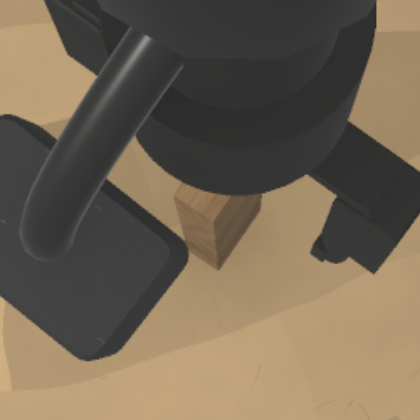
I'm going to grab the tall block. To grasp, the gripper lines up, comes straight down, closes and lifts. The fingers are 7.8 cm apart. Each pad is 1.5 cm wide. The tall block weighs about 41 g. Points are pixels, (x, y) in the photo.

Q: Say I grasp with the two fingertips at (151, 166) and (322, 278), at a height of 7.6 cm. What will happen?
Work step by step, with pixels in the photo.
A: Way in: clear.
The fingers overlap it by 5.0 cm from their tips.
Width at the pads: 2.0 cm
Once gripped, the pads press on it head-on.
Weight: about 41 g
Center of mass: (222, 203), 0.5 cm horizontally from the middle of where it's gripped
The pads can hold that.
Answer: It's held firmly, and lifts cleanly.
